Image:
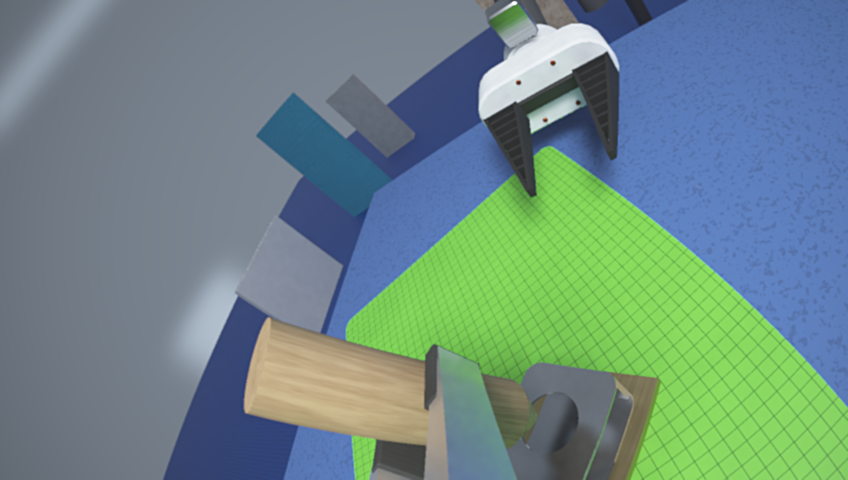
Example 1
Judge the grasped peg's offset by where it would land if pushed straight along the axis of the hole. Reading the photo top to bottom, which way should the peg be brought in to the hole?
Toward the top
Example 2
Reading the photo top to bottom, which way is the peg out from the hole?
Toward the bottom
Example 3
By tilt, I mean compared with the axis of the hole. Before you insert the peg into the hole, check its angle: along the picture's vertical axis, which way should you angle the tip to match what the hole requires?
Down
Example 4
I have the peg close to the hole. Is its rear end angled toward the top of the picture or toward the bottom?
Bottom
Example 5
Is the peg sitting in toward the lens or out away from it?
in
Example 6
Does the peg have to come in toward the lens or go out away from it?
out
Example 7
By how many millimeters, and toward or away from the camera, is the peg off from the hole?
2.6 mm toward the camera.
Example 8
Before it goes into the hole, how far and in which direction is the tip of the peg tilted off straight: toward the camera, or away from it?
7° toward the camera
